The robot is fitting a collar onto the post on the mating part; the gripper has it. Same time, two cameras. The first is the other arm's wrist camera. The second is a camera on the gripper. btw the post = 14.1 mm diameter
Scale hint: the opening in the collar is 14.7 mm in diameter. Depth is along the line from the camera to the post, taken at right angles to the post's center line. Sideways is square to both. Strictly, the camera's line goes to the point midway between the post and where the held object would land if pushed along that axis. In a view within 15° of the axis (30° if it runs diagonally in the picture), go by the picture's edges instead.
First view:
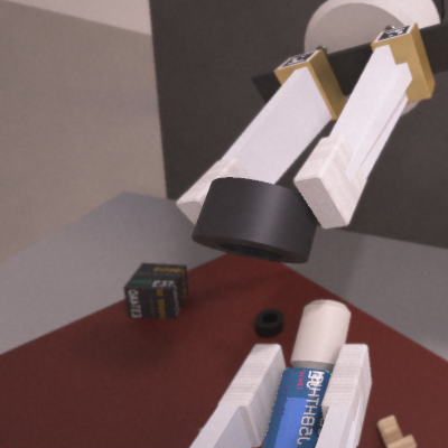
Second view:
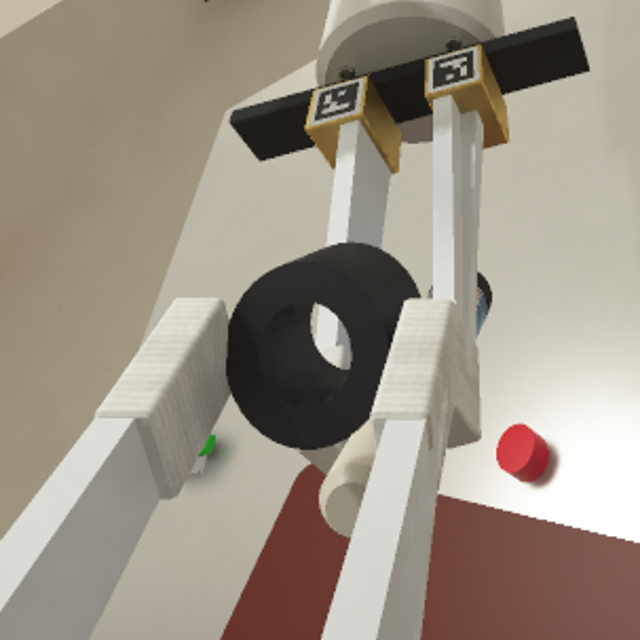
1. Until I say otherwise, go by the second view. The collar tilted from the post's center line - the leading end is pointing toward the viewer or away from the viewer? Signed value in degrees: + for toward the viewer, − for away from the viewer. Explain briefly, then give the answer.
Leading end at (351, 323)
10 mm back along its center line: (319, 344)
If it were straight, that would be at (326, 356)
The difference has a component of 5.4 px toward the viewer
At about 6.26 px/mm, that's 5.4 / 6.26 = 0.9 mm
Its tail end leans asin(0.9 / 10) = 5° that way, so its leading end points away from the viewer
Answer: -5
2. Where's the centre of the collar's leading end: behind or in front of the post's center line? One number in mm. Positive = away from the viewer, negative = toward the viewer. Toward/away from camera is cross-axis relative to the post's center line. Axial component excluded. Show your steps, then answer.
The second view: leading end at (351, 323), post at (354, 510)
The first view: leading end at (252, 251), post at (329, 304)
Let g be the gap along the axis, d the offset away from the second view's camera, and s the offset to the right in the second view
s ≈ -16.7 mm
In the second view it looks -21.4 mm out along the axis: 0.68 g + 0.73 d + 0.06 s = -21.4
In the first view it looks 9.7 mm out along the axis: 0.97 g - 0.11 d - 0.23 s = 9.7
Solving: g = 2.6 mm, d = -30.4 mm
Answer: -30.4
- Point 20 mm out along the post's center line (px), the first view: (342, 246)
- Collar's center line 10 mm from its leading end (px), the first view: (264, 213)
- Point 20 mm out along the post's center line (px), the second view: (300, 617)
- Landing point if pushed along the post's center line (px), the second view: (358, 315)
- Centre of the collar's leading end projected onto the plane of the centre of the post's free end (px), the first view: (248, 262)
